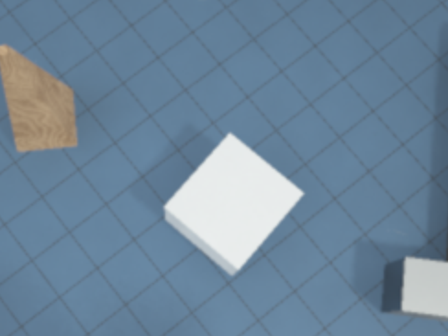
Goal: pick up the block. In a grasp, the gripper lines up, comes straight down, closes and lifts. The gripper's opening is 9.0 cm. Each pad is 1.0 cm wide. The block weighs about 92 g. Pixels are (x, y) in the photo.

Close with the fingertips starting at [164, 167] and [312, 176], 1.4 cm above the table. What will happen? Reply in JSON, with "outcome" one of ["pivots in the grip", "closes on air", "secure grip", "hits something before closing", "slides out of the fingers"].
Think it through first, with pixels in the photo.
Way in: clear.
The fingers overlap it by 1.9 cm from their tips.
They meet a corner or a slope.
That's too steep for friction to hold.
Answer: {"outcome": "slides out of the fingers"}
